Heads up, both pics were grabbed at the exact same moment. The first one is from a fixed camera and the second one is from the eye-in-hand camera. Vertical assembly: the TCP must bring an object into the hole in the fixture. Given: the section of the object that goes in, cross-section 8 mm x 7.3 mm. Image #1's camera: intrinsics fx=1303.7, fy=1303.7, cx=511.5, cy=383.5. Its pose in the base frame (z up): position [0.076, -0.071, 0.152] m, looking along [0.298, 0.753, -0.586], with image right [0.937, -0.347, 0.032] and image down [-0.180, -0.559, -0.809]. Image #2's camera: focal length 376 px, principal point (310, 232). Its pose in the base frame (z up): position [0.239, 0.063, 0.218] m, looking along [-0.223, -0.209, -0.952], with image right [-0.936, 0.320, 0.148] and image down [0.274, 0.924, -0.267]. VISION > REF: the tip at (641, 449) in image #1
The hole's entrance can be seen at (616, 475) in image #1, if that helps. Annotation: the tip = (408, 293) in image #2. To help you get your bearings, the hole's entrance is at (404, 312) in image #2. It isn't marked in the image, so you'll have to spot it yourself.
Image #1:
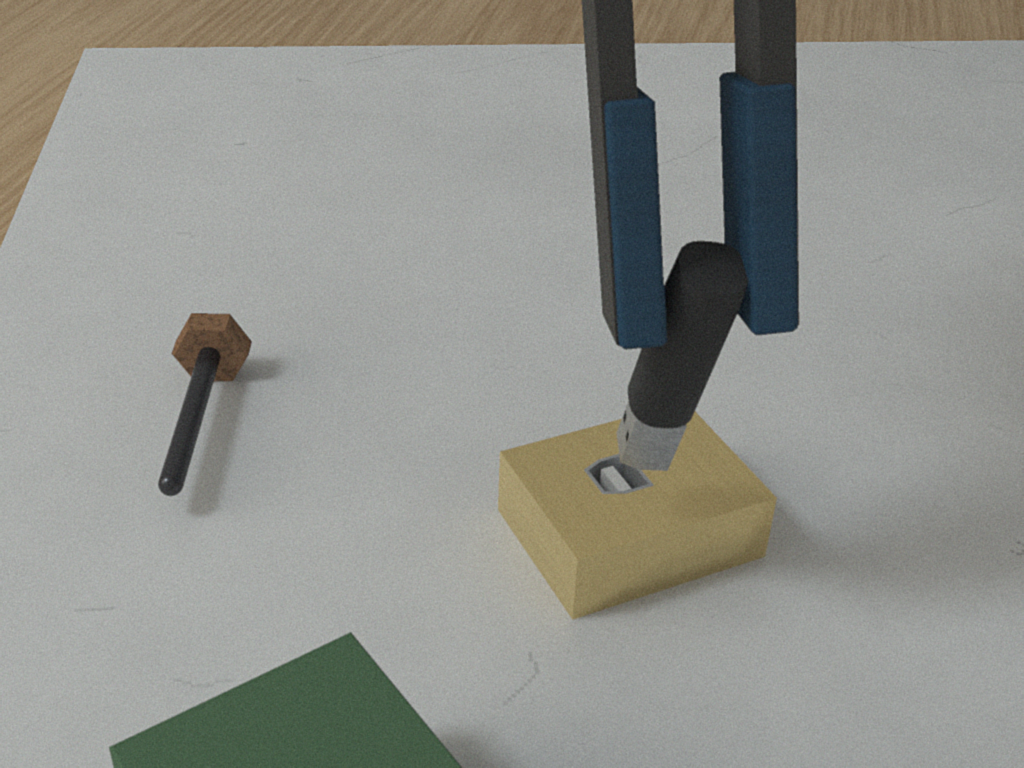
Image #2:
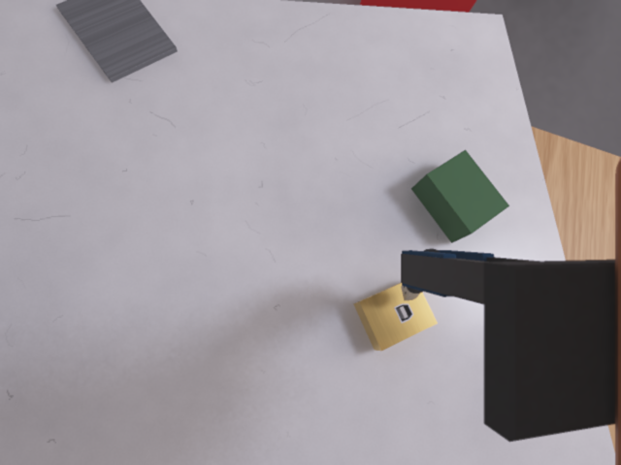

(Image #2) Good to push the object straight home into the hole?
No. Tilt the object's back end 17 degrees down in the image and 3 degrees farther from the camera, pivoting on its tip. Twist it 21 degrees counterclockwise, as seen from its back end. Shift the object 9 mm down in the image. Then guide it straight in.
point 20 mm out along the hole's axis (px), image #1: (626, 377)
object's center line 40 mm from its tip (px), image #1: (710, 273)
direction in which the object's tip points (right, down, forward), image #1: [-0.15, 0.61, 0.77]
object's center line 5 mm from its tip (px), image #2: (411, 289)
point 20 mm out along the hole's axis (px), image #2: (419, 309)
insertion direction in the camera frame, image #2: [-0.15, 0.27, 0.95]
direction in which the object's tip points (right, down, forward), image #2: [-0.03, 0.52, 0.85]
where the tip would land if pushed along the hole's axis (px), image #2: (400, 296)
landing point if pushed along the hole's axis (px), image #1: (633, 511)

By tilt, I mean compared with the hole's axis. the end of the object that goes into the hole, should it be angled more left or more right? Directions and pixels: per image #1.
right
